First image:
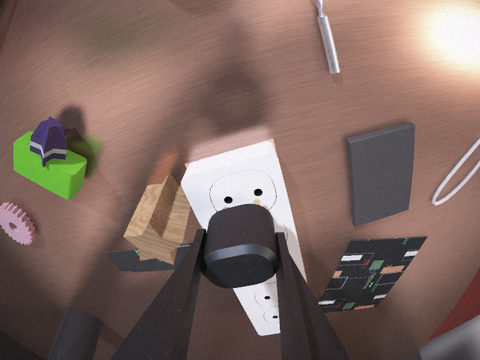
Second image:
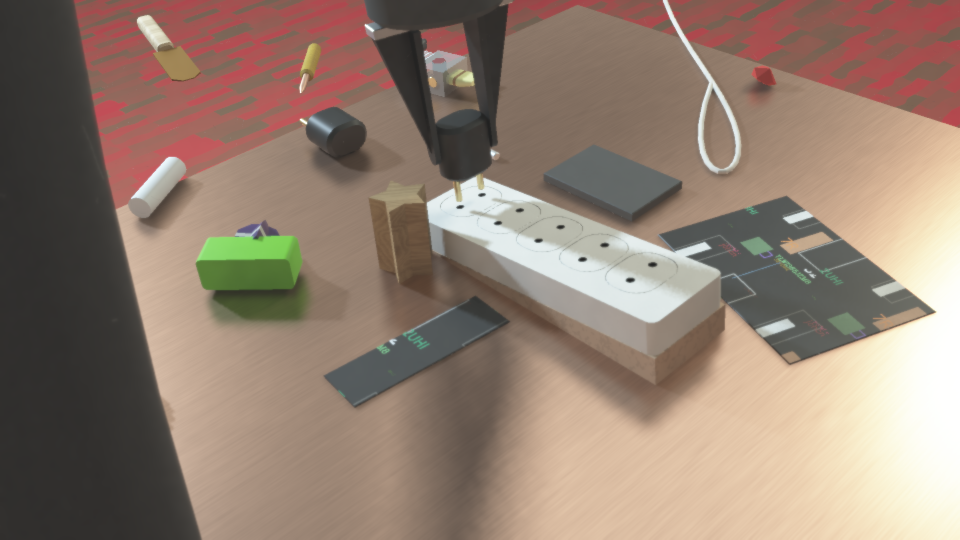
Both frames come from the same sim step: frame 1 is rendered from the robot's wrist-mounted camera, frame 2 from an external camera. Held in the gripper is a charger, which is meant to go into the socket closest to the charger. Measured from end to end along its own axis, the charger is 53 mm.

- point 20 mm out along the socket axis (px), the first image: (242, 215)
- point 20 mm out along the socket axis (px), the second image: (467, 173)
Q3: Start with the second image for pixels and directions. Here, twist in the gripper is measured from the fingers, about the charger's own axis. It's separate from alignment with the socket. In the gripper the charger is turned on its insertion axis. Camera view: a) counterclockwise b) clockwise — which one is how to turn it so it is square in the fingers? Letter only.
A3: b
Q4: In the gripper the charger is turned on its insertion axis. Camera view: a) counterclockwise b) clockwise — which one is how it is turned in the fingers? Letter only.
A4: a
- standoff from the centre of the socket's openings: 6 mm
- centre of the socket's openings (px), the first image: (243, 196)
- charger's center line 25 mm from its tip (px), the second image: (465, 159)
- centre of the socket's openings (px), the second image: (471, 200)
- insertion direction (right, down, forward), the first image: [0.03, -0.48, 0.87]
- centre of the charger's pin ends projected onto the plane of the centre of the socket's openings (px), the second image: (471, 202)
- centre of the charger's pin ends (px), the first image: (241, 205)
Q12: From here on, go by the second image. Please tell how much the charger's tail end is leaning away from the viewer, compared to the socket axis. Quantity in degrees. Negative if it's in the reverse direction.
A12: 0
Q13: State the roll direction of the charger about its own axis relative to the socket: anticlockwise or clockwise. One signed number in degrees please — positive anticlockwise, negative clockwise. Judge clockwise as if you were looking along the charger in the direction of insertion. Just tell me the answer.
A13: 0
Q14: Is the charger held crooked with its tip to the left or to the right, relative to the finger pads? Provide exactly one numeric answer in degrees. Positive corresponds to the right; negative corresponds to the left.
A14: 0
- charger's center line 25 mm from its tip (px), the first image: (240, 232)
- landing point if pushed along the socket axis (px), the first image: (241, 200)
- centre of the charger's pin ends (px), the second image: (470, 194)
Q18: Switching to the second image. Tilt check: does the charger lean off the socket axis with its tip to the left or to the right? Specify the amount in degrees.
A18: 0 deg
